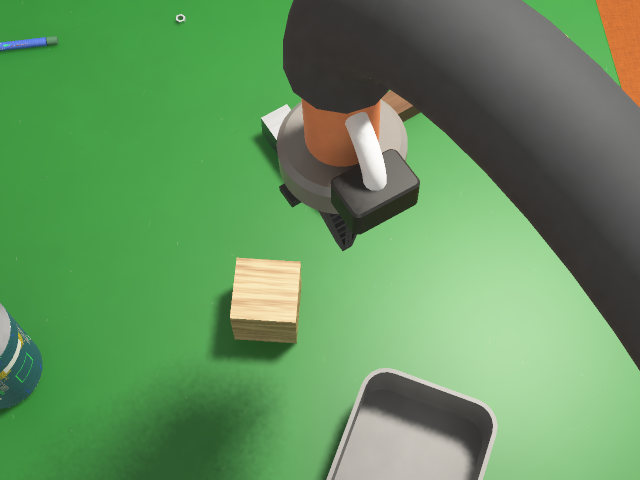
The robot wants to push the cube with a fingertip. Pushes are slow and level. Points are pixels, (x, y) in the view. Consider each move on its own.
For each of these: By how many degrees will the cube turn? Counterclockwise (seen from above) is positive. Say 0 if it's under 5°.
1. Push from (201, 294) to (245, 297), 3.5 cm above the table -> 0
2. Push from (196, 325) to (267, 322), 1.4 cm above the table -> 36
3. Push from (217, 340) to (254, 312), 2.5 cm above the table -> 0
